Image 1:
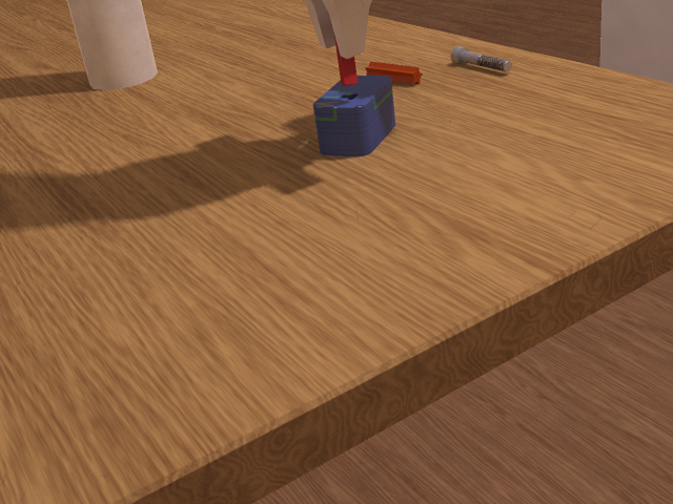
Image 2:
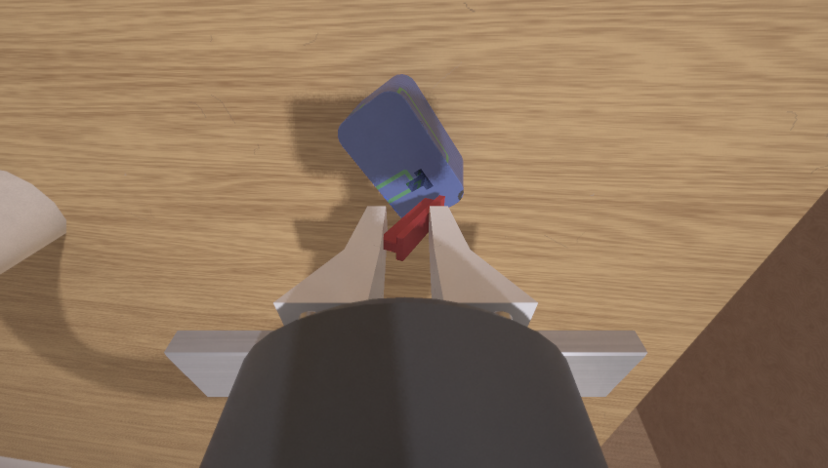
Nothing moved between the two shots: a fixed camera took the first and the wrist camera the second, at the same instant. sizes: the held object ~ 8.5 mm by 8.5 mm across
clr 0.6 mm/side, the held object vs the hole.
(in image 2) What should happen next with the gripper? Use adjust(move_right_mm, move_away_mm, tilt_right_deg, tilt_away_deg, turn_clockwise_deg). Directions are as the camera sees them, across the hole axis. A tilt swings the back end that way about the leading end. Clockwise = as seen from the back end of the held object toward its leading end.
adjust(-8.4, -3.0, 18, 7, -35)
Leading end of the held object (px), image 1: [347, 85]
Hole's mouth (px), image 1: [348, 96]
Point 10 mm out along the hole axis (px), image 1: [346, 79]
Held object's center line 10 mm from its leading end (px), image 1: [345, 67]
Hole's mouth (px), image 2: [417, 182]
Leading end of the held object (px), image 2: [434, 203]
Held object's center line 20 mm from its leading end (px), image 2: [415, 222]
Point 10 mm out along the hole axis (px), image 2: [415, 194]
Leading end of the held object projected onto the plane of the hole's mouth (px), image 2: [436, 192]
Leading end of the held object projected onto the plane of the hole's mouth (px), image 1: [349, 101]
